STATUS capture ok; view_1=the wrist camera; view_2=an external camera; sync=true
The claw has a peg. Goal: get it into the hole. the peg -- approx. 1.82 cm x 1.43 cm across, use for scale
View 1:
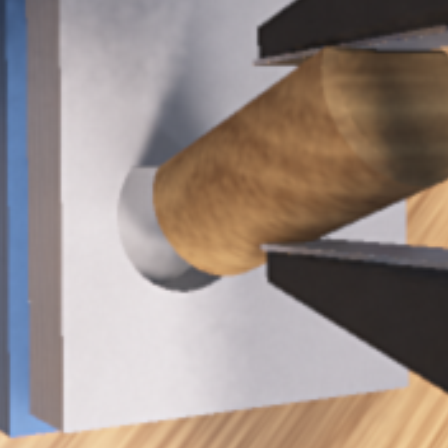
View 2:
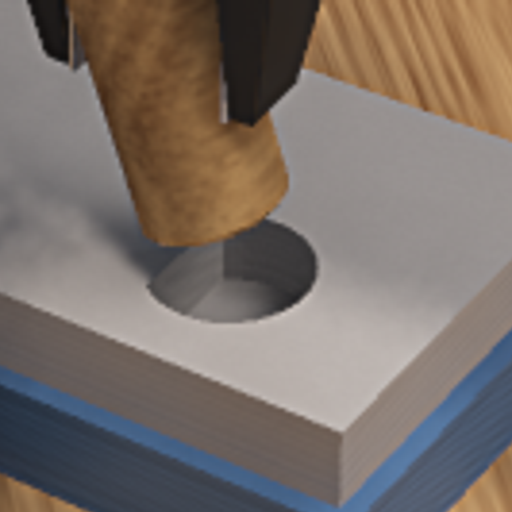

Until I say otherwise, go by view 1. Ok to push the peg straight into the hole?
Not yet. Swing the peg's rear end 19° down in the image, pivoting on its tip. Move the peg 1.1 mm down in the image and 1.3 mm farther from the camera. Then push it straight in.
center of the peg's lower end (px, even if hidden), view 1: (212, 207)
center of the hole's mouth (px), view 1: (185, 214)
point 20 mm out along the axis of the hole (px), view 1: (275, 220)
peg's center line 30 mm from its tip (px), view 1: (363, 118)
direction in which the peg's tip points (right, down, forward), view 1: [-0.41, 0.34, 0.85]
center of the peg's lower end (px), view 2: (216, 210)
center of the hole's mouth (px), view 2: (230, 268)
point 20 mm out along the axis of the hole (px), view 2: (230, 126)
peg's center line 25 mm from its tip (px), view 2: (154, 14)
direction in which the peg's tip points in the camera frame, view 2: [0.33, 0.76, 0.57]
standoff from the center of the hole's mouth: 8.6 mm
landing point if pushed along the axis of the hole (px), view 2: (216, 270)
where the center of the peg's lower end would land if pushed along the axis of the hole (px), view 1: (177, 206)

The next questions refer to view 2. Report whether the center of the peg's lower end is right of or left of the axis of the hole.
left

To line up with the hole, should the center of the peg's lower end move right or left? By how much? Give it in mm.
right, 1.7 mm
